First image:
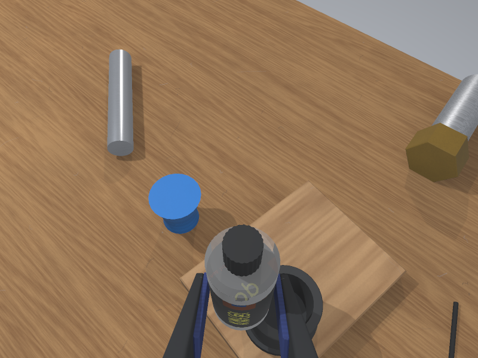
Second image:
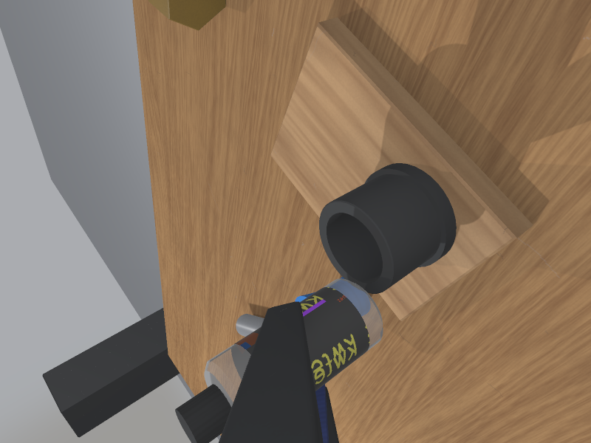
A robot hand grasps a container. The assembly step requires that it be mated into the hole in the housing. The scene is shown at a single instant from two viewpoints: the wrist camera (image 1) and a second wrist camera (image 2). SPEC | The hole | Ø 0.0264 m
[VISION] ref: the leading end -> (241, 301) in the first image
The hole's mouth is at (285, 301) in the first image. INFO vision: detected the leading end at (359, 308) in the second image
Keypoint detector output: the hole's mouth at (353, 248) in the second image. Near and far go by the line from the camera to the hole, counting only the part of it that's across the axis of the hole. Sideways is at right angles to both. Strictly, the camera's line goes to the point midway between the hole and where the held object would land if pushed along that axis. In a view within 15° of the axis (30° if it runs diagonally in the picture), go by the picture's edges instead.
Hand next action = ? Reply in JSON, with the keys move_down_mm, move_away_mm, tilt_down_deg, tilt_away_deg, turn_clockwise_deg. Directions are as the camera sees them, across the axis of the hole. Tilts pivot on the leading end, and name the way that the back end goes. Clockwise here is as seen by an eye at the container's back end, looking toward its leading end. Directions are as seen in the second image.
{"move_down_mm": -17.9, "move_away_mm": -9.5, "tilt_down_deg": 0, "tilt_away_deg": 0, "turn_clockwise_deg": 0}
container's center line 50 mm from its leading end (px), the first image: (242, 262)
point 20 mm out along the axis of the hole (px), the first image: (289, 289)
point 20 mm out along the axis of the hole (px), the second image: (308, 276)
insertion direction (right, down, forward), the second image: [0.77, -0.41, 0.50]
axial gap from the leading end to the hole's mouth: 5.4 mm
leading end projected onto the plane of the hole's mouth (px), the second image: (370, 300)
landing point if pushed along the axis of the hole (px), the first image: (241, 304)
